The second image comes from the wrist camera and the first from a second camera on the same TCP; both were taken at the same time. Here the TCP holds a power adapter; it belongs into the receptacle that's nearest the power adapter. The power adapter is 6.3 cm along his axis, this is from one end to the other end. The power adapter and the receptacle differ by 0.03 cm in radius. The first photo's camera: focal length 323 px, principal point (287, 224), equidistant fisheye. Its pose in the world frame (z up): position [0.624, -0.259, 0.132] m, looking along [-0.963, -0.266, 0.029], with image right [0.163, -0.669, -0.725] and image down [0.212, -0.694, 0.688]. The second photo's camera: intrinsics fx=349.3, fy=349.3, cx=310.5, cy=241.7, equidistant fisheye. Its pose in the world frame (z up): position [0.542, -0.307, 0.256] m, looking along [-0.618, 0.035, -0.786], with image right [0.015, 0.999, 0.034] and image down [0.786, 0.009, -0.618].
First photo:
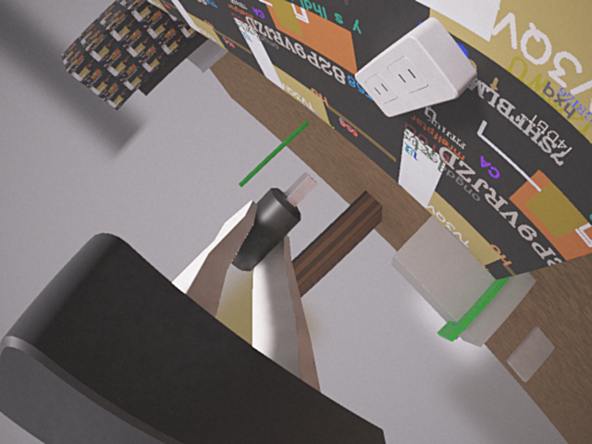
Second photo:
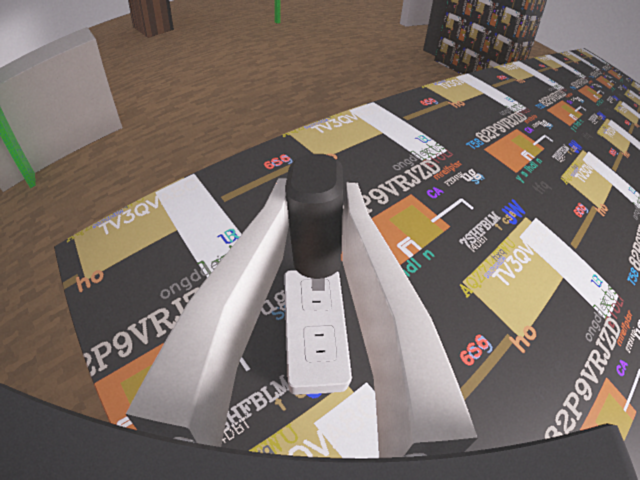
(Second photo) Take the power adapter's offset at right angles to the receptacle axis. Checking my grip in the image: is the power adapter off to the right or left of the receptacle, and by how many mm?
Left, 5 mm

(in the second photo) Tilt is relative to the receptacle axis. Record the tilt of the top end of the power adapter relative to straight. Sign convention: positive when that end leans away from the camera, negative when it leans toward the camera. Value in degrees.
6.5°

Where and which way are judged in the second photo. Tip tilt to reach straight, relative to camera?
6.5° away from the camera.

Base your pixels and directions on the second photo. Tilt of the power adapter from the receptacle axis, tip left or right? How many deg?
Right, 5.3°

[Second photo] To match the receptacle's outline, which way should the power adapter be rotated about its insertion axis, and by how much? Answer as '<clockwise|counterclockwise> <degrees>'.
counterclockwise 6.9

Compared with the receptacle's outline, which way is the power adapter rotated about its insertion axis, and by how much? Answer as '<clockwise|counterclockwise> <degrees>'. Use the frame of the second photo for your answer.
clockwise 6.9

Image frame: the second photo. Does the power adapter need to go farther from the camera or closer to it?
Farther from the camera, by 2 mm.

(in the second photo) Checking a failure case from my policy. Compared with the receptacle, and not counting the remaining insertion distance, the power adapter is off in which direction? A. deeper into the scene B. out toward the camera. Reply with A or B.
B

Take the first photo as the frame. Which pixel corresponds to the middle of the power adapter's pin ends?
(311, 176)

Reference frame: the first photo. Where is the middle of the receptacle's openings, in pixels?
(406, 76)

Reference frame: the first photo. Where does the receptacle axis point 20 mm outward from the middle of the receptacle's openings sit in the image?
(386, 94)

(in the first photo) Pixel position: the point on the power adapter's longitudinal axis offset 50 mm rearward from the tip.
(250, 240)

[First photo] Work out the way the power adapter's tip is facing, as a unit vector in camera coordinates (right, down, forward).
[0.69, -0.71, -0.17]

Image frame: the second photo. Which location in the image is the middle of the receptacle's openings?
(320, 343)

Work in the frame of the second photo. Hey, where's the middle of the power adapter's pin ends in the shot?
(319, 280)

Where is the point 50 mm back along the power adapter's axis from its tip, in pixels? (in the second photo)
(315, 199)

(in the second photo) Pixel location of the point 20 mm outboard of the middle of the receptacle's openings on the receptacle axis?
(321, 332)

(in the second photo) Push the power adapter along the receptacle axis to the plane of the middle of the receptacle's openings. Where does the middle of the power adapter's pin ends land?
(312, 344)

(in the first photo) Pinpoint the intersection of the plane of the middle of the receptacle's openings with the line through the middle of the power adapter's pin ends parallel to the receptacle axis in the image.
(412, 82)

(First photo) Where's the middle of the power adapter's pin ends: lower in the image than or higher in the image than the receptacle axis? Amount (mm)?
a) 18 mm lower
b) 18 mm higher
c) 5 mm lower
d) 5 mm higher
c

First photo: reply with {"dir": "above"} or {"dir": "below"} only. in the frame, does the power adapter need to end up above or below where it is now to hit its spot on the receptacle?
{"dir": "above"}
